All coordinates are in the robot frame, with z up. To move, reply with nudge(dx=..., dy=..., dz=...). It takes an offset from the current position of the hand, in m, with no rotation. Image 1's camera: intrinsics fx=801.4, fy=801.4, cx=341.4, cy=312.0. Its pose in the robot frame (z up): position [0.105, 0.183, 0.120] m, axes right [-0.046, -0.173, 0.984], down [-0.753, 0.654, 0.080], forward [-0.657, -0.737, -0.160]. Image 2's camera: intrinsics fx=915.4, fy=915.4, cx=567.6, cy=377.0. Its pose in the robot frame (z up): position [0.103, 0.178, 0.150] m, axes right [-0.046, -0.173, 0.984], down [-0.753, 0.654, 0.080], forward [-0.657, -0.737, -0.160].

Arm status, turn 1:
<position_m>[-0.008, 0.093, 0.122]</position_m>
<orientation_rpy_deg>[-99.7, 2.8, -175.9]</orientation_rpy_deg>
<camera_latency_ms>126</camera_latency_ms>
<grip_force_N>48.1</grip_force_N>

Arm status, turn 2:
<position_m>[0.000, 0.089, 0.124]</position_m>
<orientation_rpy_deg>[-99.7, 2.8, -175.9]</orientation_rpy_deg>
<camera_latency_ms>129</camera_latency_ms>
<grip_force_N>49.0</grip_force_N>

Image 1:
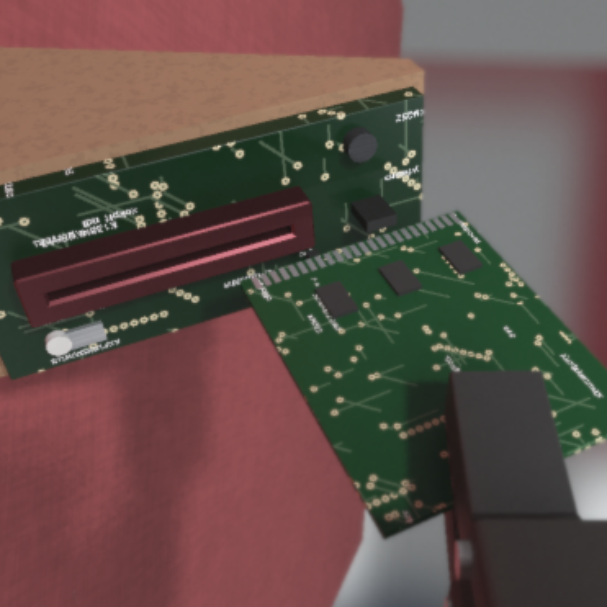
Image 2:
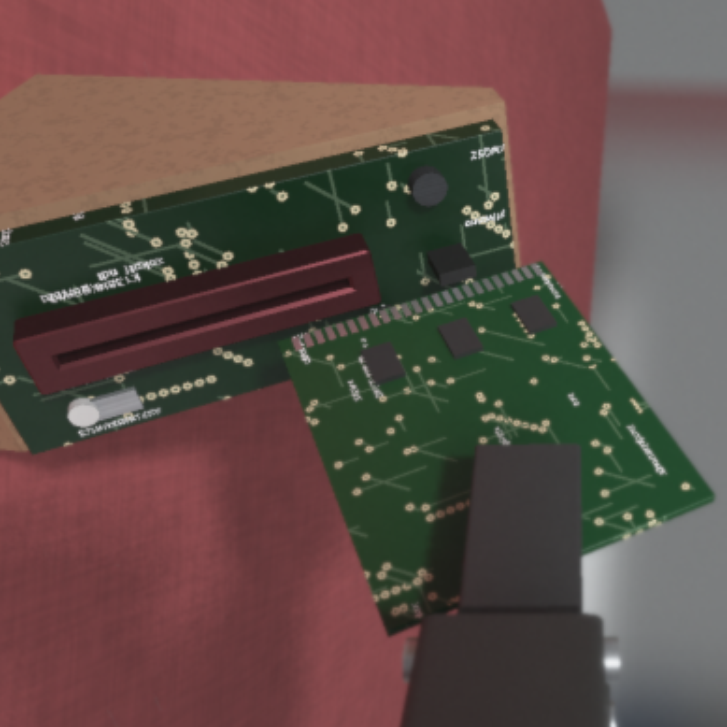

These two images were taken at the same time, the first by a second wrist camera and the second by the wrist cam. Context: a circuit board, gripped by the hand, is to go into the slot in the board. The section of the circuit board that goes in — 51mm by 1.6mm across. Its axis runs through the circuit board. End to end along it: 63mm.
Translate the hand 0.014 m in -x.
nudge(dx=-0.014, dy=0.000, dz=0.000)

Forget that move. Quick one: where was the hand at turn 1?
[-0.008, 0.093, 0.122]

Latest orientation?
[-99.7, 2.8, -175.9]
